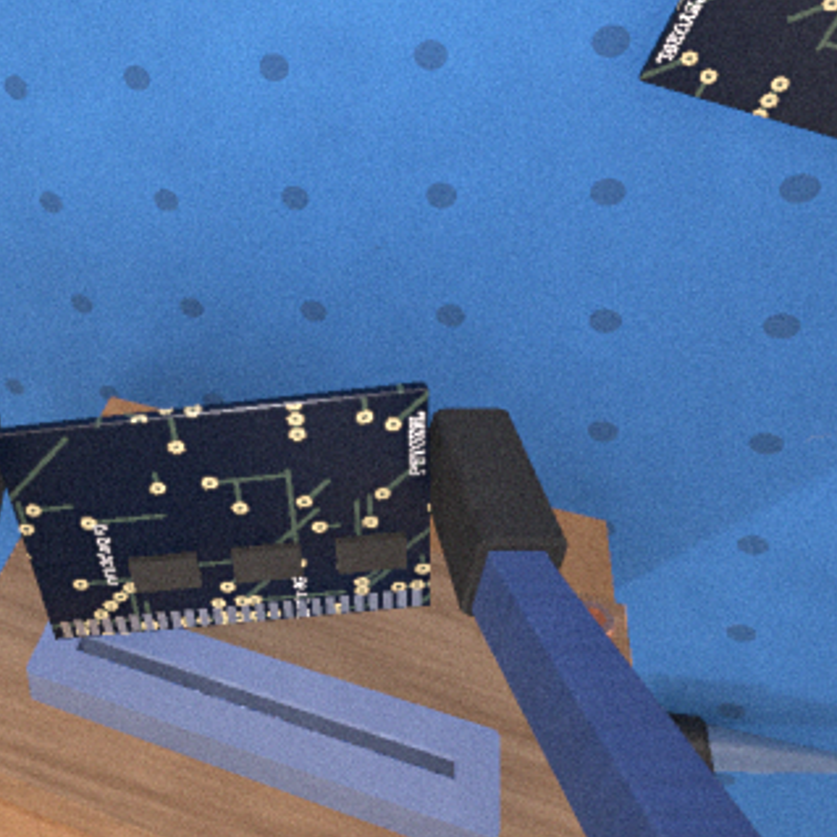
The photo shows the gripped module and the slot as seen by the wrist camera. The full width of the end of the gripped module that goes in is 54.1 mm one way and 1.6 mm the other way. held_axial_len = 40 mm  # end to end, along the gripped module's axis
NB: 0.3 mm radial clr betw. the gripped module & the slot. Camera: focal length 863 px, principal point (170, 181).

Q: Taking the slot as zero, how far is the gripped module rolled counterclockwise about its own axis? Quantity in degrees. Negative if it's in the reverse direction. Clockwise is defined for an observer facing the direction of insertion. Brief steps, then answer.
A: Across its leading end, its midline runs from (61, 635) to (424, 601)
Matched to the slot, that would run from (76, 583) to (429, 659)
So it's rolled about 19° counterclockwise
Final answer: +19
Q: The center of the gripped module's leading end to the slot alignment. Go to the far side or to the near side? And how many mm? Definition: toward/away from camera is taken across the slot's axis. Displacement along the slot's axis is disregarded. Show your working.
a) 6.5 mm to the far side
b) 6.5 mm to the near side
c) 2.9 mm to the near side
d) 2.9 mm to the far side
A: Leading end at (240, 618), slot at (255, 700)
Gap along the axis ≈ 8.5 mm
Pushed straight in, it lands at (237, 652)
Its miss has a component of 44.5 px to the far side
Scale that way ≈ 6.81 px/mm
Offset = 44.5 / 6.81 = 6.5 mm
Final answer: b
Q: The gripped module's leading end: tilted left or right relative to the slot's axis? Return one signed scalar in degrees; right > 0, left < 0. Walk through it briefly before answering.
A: Leading end at (240, 618)
30 mm back along its center line: (214, 468)
If it were straight, that would be at (249, 475)
The difference has a component of 35.6 px left
At about 7.88 px/mm, that's 35.6 / 7.88 = 4.5 mm
Its rear end leans asin(4.5 / 30) = 9° that way, so its leading end points right
Final answer: +9
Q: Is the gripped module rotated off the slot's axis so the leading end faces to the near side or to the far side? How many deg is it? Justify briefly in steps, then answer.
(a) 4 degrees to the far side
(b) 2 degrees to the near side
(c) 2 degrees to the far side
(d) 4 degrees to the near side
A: If it were straight, the gripped module would be seen about 33° from end-on
It's seen about 35° from end-on
Its rear end leans 35 - 33 = 2° to the far side, so its leading end points to the near side
Final answer: b
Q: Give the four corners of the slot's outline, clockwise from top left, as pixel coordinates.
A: (83, 634), (452, 759), (451, 775), (78, 647)
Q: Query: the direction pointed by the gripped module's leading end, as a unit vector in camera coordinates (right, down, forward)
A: [0.14, 0.88, 0.46]
